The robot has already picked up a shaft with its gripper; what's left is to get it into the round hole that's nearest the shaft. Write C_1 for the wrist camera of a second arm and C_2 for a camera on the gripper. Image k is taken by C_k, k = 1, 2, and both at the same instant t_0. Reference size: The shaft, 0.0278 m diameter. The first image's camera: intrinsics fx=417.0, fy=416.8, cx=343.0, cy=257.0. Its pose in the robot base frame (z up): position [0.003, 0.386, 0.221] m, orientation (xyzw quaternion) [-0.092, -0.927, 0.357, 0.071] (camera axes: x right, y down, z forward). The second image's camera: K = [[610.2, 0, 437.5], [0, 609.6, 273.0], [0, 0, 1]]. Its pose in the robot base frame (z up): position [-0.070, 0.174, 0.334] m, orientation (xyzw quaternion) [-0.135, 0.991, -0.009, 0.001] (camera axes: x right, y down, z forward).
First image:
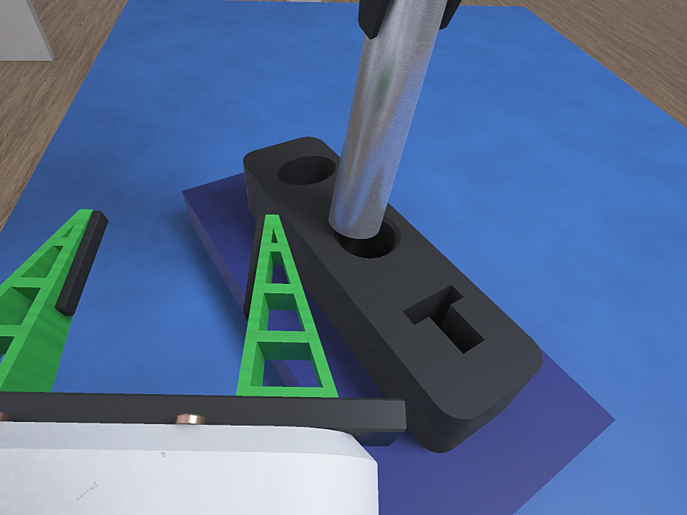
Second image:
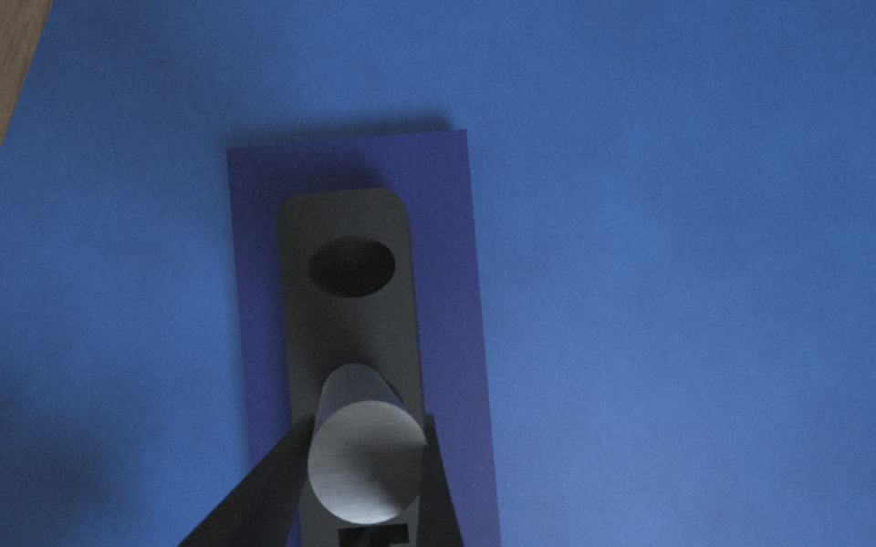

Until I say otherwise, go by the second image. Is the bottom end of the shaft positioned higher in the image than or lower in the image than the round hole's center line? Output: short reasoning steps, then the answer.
Tip at (354, 396), round hole at (363, 413)
Gap along the axis ≈ 2.5 mm
Pushed straight in, it lands at (355, 394)
Its miss has a component of 18.6 px toward the top of the picture
Scale that way ≈ 2.31 px/mm
Offset = 18.6 / 2.31 = 8.1 mm
=> higher
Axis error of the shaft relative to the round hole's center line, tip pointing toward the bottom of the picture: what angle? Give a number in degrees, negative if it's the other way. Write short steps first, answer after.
Tip at (354, 396)
50 mm back along its center line: (358, 413)
If it were straight, that would be at (334, 422)
The difference has a component of 8.3 px toward the top of the picture
At about 2.88 px/mm, that's 8.3 / 2.88 = 2.9 mm
Its rear end leans asin(2.9 / 50) = 3° that way, so its tip points toward the bottom of the picture
=> 3
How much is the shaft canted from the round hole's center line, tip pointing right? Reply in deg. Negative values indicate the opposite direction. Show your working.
Tip at (354, 396)
50 mm back along its center line: (358, 413)
If it were straight, that would be at (334, 422)
The difference has a component of 23.4 px right
At about 2.87 px/mm, that's 23.4 / 2.87 = 8.2 mm
Its rear end leans asin(8.2 / 50) = 9° that way, so its tip points left
=> -9
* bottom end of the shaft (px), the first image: (354, 222)
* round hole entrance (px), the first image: (367, 233)
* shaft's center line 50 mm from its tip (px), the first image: (376, 134)
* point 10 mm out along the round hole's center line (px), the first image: (369, 219)
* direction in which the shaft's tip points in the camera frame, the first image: [-0.18, 0.75, 0.63]
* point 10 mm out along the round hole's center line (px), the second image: (360, 418)
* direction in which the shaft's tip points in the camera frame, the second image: [-0.16, 0.08, 0.98]
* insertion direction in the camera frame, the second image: [0.00, 0.02, 1.00]
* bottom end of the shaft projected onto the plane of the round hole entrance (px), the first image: (353, 226)
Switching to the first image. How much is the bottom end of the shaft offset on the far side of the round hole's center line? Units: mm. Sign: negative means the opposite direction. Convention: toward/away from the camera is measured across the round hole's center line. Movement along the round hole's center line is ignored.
4.4
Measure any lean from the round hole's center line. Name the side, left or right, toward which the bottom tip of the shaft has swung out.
left
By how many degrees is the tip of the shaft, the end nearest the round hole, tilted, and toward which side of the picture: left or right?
6° to the left
